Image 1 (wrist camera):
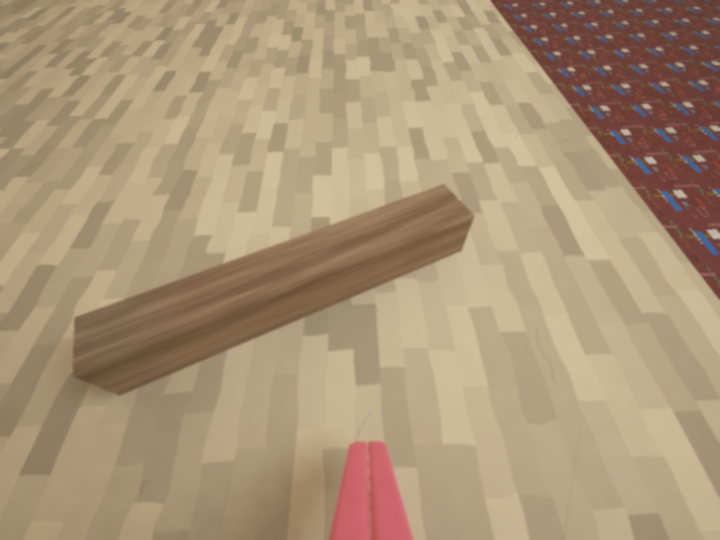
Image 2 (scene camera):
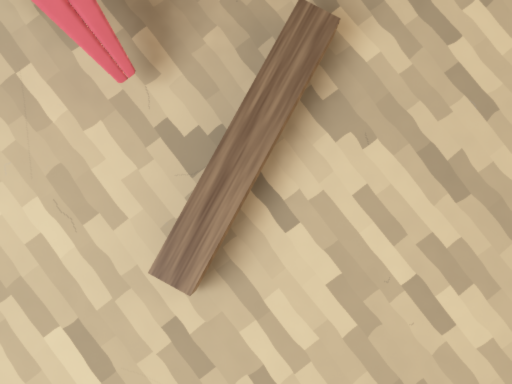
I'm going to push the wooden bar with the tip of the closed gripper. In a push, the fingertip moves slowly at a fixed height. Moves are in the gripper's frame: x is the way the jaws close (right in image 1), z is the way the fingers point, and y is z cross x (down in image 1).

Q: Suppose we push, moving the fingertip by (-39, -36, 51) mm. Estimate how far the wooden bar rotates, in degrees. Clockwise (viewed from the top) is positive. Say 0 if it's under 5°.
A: 16
